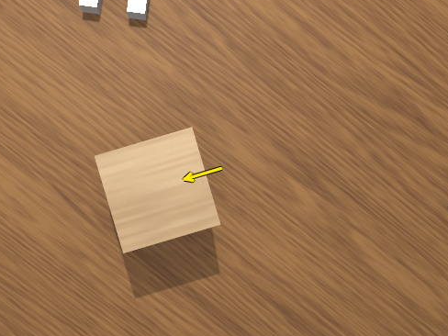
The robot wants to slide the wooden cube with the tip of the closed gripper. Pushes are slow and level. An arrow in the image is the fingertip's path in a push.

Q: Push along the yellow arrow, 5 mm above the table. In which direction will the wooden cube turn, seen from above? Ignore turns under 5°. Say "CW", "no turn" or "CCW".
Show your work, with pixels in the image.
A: The push goes from (221, 168) to (184, 179).
In the image, it goes mostly left.
The center of mass is at (158, 188).
The push's line passes through the center of mass.
Pushing left, through the center of mass, slides it with almost no turn.
Answer: no turn
